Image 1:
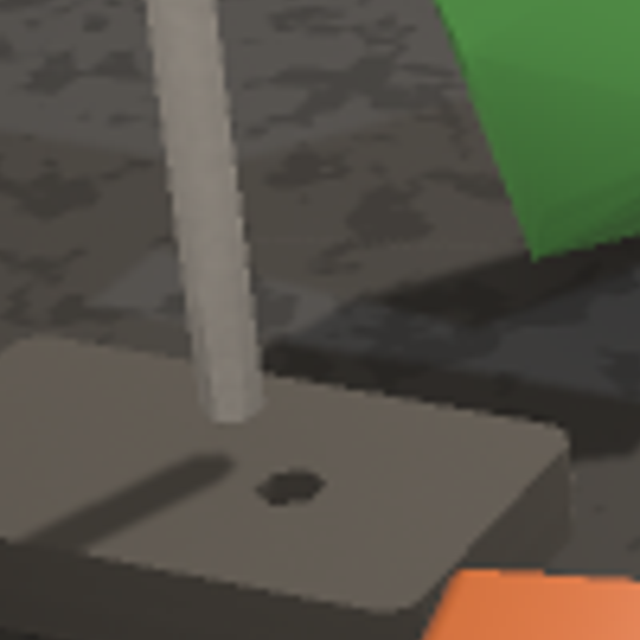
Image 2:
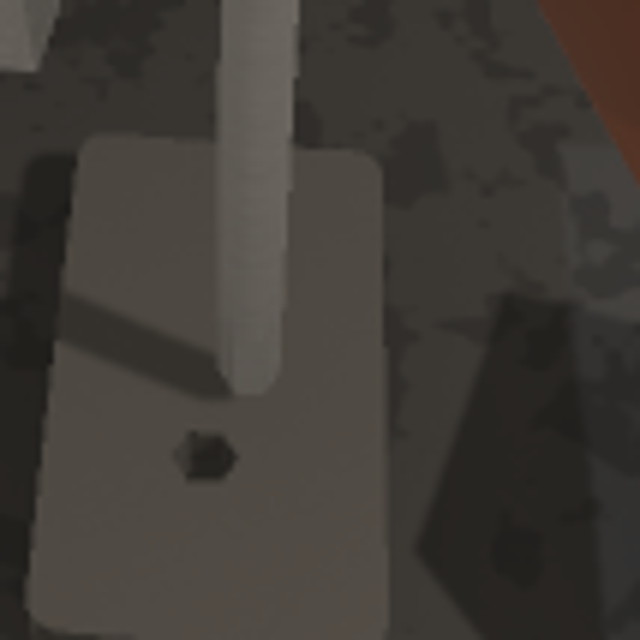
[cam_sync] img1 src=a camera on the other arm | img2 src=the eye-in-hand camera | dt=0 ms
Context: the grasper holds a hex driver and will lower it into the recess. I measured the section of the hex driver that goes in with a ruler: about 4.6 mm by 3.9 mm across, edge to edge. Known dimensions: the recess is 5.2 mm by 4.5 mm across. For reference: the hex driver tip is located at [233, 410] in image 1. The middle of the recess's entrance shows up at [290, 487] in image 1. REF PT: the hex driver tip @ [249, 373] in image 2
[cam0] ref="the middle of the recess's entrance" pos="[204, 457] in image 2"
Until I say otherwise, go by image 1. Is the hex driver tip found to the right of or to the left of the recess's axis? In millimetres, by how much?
Left, 3.2 mm
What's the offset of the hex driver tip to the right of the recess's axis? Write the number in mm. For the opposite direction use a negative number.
-3.2
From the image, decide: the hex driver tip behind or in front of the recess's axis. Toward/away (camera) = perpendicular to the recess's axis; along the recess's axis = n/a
Behind
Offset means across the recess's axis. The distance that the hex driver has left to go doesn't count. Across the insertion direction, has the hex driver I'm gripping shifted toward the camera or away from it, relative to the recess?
It has shifted away from the camera.
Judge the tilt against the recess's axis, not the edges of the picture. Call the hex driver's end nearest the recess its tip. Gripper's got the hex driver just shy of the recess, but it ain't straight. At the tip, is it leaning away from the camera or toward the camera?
Away
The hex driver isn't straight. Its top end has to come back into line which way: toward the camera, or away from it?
away
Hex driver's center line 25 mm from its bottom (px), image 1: [193, 107]
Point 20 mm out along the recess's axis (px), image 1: [258, 244]
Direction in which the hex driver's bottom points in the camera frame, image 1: [-0.01, 0.89, 0.46]
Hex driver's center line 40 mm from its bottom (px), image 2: [256, 91]
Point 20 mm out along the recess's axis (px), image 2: [208, 339]
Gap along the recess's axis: 3.6 mm
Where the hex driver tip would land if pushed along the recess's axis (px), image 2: [248, 394]
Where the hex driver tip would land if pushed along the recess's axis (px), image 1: [239, 452]
